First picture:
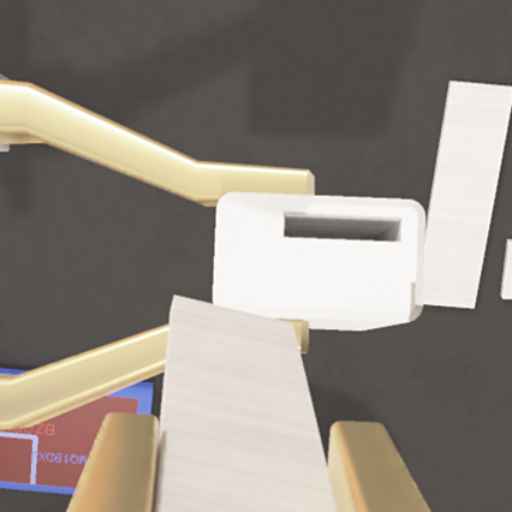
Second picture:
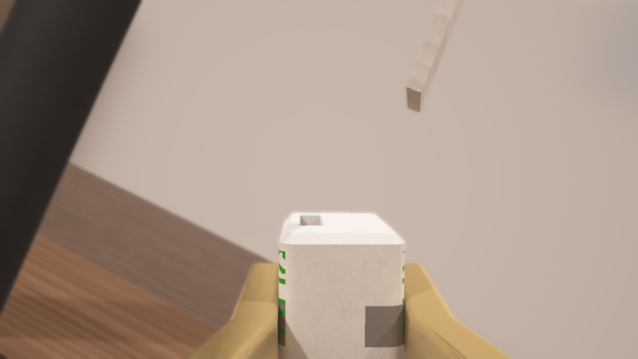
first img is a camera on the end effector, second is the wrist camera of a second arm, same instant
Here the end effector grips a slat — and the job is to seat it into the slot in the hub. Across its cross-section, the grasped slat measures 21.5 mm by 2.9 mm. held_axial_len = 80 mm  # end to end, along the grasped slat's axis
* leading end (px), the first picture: [231, 316]
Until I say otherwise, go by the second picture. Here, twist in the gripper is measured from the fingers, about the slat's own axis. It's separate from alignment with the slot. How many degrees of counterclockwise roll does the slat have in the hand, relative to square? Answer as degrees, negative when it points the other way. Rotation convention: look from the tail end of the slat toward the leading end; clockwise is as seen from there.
-11
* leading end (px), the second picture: [413, 101]
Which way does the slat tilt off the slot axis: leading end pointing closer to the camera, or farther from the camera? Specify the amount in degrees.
closer, 3°
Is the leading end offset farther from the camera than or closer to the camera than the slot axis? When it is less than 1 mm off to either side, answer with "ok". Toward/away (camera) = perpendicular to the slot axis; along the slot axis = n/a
closer
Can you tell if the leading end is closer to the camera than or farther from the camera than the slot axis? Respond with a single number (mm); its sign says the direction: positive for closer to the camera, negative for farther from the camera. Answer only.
20.2
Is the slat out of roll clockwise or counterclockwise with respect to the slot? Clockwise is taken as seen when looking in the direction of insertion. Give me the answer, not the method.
clockwise
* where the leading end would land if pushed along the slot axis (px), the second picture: [411, 232]
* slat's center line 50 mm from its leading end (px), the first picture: [241, 440]
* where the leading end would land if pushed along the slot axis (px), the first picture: [229, 321]
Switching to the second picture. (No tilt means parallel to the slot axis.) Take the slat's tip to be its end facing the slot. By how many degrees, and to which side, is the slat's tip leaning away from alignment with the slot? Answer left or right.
21 degrees, left
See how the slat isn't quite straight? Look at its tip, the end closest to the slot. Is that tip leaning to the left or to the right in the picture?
Left
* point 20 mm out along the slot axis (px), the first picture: [356, 214]
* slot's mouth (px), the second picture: [310, 219]
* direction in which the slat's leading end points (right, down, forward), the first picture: [0.00, -0.30, 0.95]
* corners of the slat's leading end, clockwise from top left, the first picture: [174, 294], [292, 322], [288, 337], [170, 309]
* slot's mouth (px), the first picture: [343, 227]
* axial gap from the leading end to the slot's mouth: 25.8 mm
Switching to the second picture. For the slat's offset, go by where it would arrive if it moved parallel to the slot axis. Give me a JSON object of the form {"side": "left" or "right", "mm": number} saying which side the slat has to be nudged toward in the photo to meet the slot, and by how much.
{"side": "left", "mm": 21.7}
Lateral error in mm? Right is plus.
21.7 mm
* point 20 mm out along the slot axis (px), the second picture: [311, 133]
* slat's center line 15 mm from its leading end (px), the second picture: [441, 30]
